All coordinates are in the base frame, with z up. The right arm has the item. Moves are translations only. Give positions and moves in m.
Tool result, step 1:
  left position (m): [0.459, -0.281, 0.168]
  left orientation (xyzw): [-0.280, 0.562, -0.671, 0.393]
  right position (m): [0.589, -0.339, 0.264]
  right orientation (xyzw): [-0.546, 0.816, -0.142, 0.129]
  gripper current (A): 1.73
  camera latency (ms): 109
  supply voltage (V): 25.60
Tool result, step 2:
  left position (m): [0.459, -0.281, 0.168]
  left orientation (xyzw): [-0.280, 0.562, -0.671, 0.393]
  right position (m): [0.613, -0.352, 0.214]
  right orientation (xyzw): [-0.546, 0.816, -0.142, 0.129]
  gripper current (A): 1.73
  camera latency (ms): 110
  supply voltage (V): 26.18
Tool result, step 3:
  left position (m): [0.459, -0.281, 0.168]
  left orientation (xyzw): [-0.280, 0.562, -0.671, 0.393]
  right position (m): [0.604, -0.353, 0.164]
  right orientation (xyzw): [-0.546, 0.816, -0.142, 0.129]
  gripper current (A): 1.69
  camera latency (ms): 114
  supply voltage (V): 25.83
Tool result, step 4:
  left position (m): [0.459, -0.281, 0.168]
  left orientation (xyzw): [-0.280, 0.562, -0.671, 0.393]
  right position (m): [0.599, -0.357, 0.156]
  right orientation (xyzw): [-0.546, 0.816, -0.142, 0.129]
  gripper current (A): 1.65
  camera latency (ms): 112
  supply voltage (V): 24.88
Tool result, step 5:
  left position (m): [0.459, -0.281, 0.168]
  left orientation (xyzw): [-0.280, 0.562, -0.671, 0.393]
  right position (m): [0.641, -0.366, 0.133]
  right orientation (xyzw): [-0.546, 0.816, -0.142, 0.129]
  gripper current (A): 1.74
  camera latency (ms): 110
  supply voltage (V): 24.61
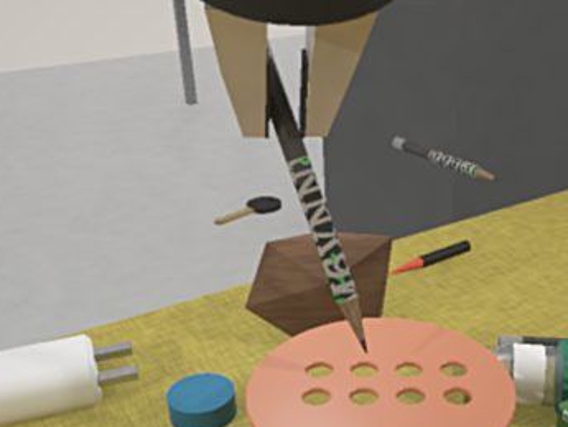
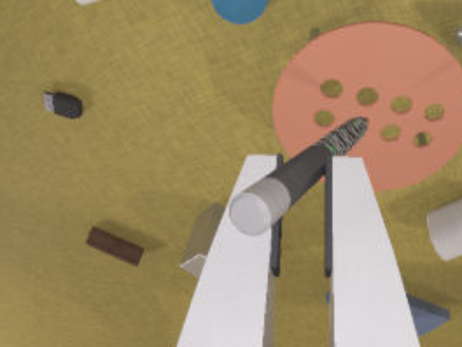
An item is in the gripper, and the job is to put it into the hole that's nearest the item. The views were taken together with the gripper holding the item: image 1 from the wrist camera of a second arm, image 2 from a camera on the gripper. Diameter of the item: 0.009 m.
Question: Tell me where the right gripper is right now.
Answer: [0.641, -0.366, 0.133]

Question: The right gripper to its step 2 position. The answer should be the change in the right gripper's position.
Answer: [-0.028, 0.014, 0.081]

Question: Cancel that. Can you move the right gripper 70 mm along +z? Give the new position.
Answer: [0.641, -0.366, 0.203]

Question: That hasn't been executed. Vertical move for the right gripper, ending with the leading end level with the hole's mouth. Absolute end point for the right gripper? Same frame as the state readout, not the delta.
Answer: [0.641, -0.366, 0.123]

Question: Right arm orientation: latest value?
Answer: [-0.546, 0.816, -0.142, 0.129]
